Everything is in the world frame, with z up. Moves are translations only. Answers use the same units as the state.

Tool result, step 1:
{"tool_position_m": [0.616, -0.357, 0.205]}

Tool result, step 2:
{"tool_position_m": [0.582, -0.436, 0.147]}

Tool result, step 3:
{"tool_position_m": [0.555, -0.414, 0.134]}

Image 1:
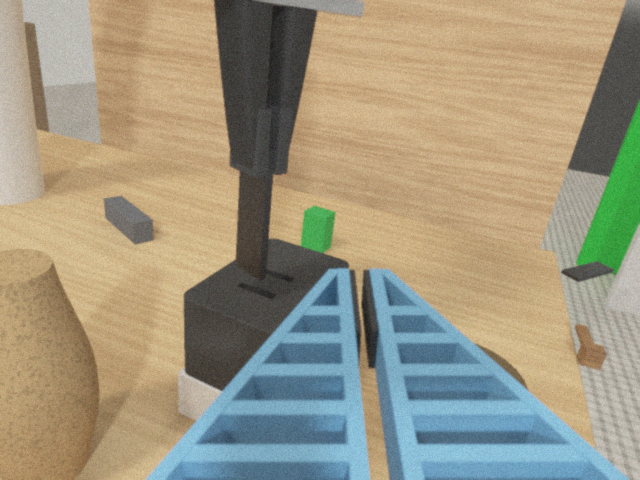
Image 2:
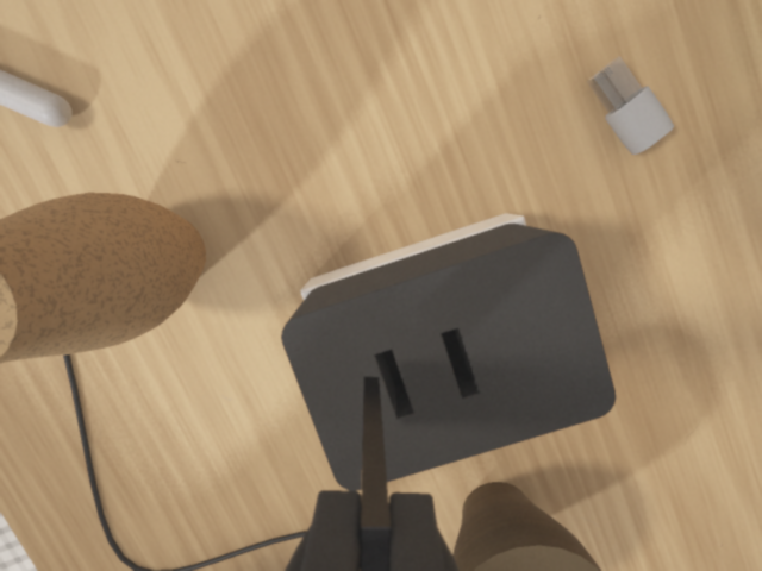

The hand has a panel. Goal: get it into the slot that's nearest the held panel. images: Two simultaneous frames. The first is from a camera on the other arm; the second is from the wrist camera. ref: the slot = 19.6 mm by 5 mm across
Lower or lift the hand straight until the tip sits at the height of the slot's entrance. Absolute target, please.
[0.555, -0.414, 0.121]
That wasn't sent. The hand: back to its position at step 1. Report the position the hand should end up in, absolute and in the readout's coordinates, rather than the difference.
[0.616, -0.357, 0.205]
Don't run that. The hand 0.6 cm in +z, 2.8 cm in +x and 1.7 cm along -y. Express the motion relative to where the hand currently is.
[0.028, -0.017, 0.006]
